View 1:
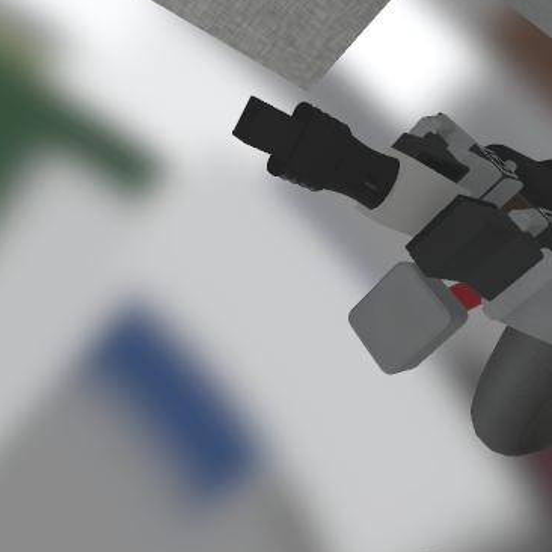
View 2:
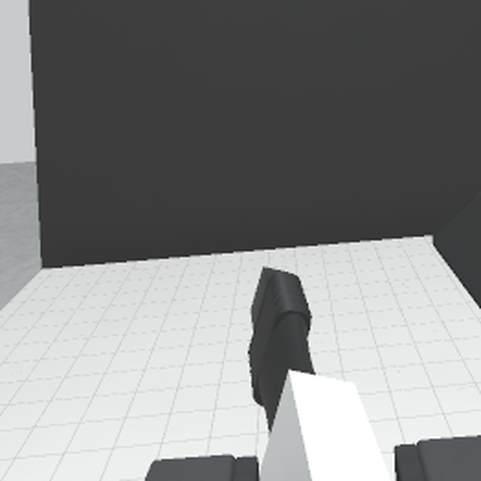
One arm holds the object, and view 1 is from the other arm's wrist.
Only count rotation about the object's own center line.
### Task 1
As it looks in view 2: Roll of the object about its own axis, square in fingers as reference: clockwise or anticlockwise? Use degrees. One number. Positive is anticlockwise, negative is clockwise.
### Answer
-20
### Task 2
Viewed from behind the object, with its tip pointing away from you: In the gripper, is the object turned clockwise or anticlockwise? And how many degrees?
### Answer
Clockwise, 20°
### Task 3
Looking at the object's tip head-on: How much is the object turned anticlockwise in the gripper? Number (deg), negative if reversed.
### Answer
20
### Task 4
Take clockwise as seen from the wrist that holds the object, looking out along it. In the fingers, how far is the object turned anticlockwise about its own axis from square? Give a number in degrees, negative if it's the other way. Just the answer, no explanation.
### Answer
-20
